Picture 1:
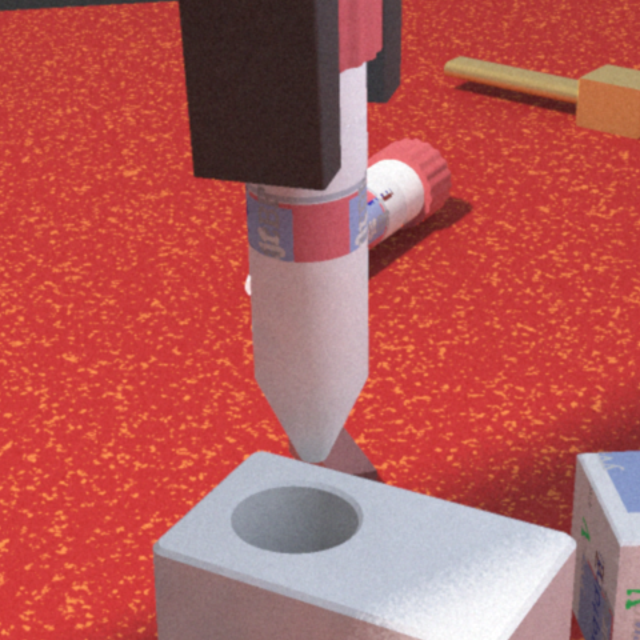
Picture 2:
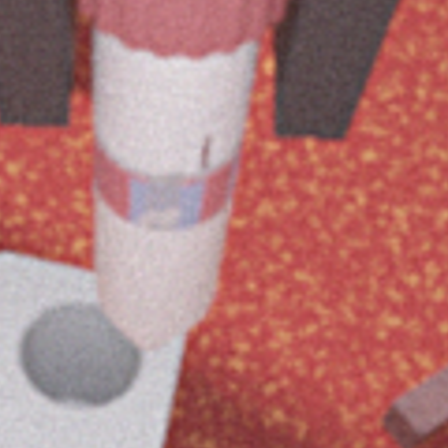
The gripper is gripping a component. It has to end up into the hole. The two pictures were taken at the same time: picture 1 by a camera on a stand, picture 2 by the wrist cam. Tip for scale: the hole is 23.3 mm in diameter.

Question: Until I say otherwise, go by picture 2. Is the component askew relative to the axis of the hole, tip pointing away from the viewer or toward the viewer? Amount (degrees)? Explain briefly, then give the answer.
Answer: Tip at [150, 339]
50 mm back along its center line: [166, 158]
If it were straight, that would be at [191, 158]
The difference has a component of 3.7 px toward the viewer
At about 5.63 px/mm, that's 3.7 / 5.63 = 0.7 mm
Its top leans asin(0.7 / 50) = 1° that way, so its tip points away from the viewer
So: Away, 1 deg
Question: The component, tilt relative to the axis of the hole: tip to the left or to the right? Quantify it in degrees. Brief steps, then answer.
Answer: Tip at [150, 339]
50 mm back along its center line: [166, 158]
If it were straight, that would be at [191, 158]
The difference has a component of 25.4 px to the left
At about 6.98 px/mm, that's 25.4 / 6.98 = 3.6 mm
Its top leans asin(3.6 / 50) = 4° that way, so its tip points to the right
So: Right, 4 deg
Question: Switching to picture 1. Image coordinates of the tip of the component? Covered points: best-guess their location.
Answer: [313, 455]
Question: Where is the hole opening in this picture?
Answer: [294, 515]
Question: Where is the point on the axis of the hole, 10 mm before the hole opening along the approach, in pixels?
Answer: [293, 469]
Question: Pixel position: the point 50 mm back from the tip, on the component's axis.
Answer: [306, 218]
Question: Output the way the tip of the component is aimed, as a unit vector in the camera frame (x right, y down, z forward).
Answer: [0.11, 0.85, 0.51]
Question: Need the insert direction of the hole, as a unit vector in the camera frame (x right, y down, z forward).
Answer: [0.08, 0.89, 0.45]
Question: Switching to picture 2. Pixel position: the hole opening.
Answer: [81, 351]
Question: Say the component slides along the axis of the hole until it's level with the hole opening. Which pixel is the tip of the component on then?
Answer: [146, 355]
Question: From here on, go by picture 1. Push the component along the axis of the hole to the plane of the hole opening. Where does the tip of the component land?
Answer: [313, 481]
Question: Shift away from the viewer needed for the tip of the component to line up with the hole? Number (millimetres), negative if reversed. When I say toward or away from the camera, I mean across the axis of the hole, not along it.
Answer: -12.0
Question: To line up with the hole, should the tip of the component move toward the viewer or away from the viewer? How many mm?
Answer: Toward, 12.0 mm
